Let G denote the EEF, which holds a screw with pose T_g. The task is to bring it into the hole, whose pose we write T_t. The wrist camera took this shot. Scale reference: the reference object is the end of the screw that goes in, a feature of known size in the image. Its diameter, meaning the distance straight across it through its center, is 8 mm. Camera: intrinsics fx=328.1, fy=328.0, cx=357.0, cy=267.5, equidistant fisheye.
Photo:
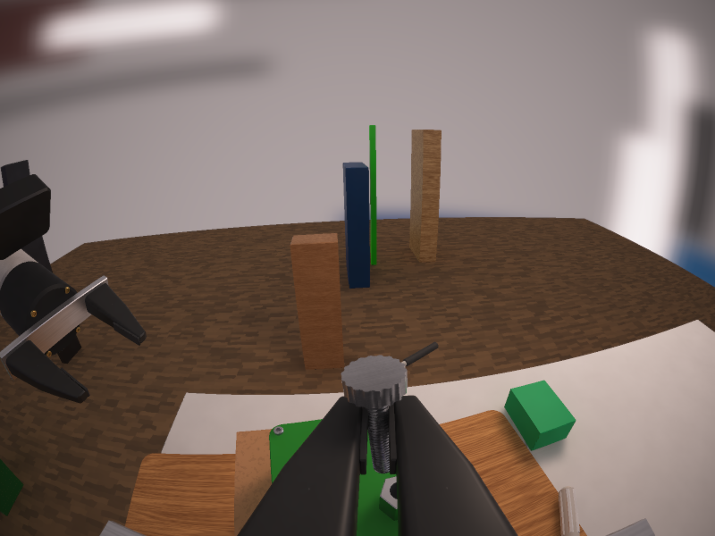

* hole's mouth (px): x=401, y=490
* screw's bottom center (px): x=383, y=466
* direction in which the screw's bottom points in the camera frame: [0.11, 0.96, 0.26]
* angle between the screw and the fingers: 92°
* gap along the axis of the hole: 20 mm
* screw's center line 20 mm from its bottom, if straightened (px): x=385, y=434
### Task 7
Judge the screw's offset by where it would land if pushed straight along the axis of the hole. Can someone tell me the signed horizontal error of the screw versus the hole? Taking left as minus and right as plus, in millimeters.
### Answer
-8 mm
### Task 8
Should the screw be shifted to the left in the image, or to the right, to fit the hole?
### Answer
It should be shifted to the right.
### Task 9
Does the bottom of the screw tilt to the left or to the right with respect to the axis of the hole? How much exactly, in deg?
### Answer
right, 6°
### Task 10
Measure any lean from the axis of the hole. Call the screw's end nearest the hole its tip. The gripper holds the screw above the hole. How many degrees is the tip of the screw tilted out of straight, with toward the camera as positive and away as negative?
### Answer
+7°
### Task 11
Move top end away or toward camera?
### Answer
toward
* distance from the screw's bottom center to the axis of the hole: 8 mm
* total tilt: 9°
